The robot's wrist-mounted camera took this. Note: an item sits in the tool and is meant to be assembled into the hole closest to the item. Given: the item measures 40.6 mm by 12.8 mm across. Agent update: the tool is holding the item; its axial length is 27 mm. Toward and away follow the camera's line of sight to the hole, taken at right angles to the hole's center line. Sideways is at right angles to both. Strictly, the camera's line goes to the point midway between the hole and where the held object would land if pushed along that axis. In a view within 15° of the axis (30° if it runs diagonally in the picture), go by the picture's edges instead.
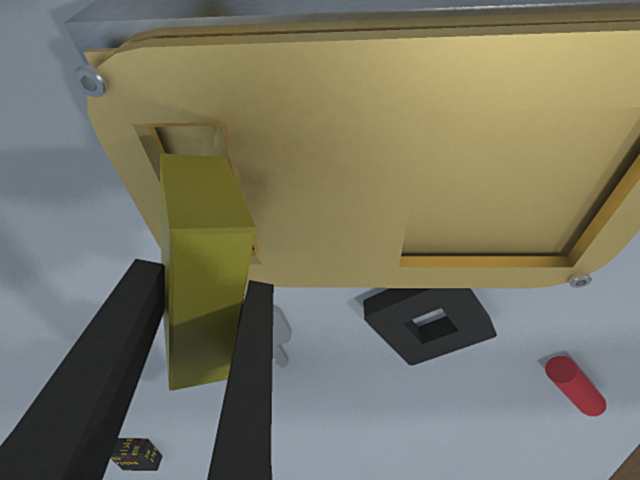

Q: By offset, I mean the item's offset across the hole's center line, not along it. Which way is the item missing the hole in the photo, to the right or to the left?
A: It's missing it to the left.
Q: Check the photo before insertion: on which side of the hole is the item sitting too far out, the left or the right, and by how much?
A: The left, 2 mm
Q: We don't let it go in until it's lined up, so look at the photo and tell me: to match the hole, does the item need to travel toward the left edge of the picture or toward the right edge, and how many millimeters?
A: Toward the right edge, 2 mm
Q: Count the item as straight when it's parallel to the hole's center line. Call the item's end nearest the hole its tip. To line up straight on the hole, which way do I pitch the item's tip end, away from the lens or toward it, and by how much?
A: Toward the lens, 18°
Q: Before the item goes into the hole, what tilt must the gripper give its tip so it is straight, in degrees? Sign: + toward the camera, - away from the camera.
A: +18°
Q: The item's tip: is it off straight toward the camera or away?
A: Away, by 18°.
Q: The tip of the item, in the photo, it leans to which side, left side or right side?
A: left
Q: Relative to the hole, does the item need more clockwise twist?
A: No.
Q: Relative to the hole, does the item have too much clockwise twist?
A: Yes.
